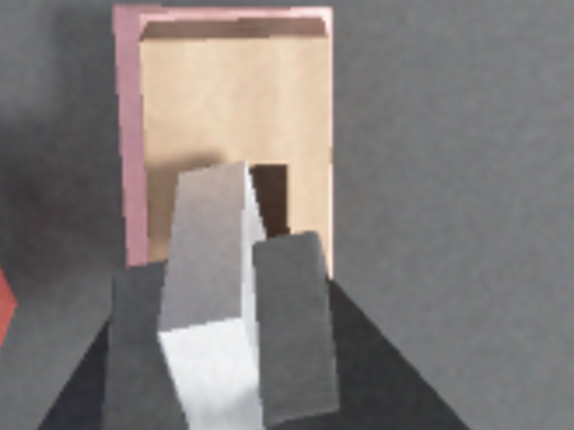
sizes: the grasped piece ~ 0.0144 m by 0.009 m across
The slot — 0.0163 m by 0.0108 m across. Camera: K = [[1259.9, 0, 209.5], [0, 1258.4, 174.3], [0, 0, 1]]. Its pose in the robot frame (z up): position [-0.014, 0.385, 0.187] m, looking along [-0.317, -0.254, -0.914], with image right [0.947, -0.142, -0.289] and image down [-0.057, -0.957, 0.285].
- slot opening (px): (250, 222)
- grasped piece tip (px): (225, 212)
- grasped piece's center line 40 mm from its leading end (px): (215, 384)
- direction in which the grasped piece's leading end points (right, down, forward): [0.04, -0.42, 0.90]
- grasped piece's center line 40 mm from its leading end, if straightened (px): (215, 335)
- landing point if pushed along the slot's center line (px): (225, 204)

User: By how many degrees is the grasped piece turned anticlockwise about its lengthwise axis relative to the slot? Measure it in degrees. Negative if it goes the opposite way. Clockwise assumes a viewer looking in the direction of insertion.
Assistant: 12

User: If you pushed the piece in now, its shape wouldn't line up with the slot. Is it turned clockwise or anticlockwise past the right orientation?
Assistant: It's turned anticlockwise past it.

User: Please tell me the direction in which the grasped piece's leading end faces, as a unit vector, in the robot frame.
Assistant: [-0.23, 0.17, -0.96]

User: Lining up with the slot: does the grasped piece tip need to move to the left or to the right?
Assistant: right

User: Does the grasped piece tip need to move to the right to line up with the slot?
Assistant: yes

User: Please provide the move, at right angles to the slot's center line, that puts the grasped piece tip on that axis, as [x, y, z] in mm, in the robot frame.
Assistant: [2.9, -2.9, -0.8]

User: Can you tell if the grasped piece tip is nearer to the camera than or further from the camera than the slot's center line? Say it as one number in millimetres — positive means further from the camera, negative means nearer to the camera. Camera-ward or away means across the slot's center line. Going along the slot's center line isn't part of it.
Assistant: -2

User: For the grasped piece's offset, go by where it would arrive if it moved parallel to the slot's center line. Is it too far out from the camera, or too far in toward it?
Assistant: Too far in toward the camera, 2 mm.

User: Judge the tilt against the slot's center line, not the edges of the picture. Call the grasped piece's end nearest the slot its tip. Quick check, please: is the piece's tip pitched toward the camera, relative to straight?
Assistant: Yes

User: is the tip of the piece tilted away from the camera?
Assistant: no

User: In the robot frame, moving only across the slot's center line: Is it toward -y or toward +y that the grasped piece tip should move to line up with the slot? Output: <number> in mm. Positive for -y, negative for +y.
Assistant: 3

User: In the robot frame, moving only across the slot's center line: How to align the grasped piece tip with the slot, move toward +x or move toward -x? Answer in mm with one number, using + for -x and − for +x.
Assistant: -3
